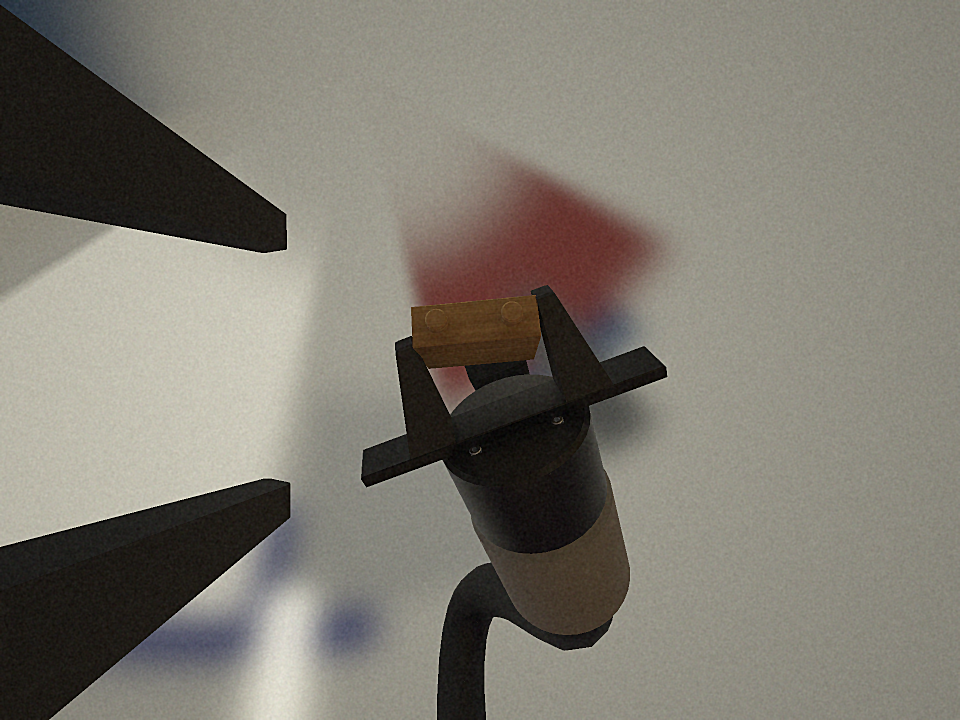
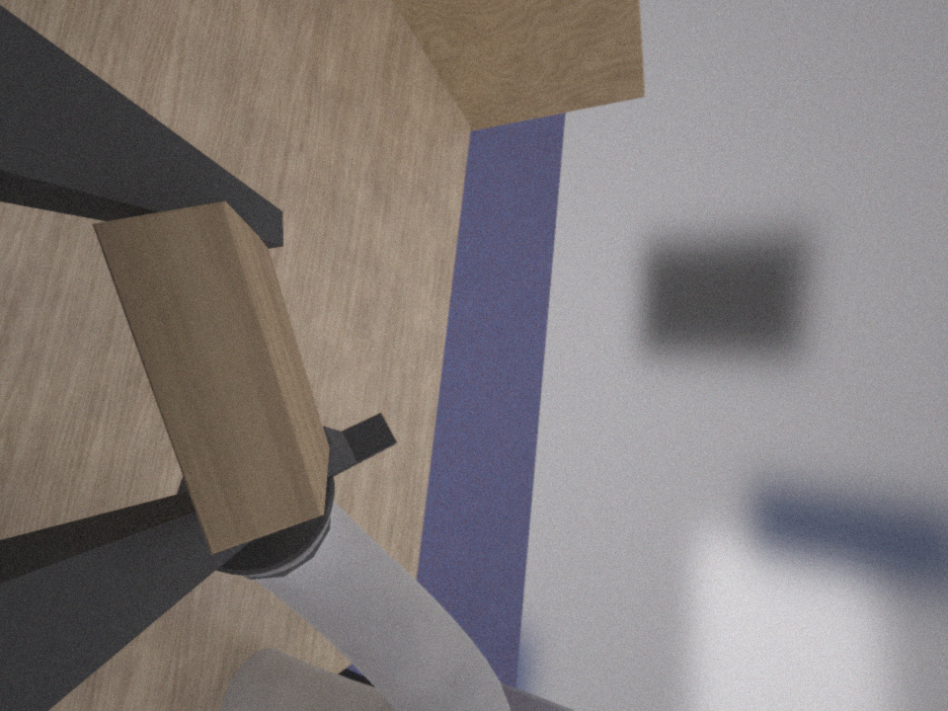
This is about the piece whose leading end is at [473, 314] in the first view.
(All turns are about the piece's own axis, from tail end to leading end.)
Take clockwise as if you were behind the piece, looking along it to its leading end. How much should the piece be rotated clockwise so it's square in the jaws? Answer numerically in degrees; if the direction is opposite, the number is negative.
15
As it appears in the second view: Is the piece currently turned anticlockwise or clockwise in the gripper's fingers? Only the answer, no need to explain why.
Anticlockwise
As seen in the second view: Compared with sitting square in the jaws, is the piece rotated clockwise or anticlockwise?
Anticlockwise
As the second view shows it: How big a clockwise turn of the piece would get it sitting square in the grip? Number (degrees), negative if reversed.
15
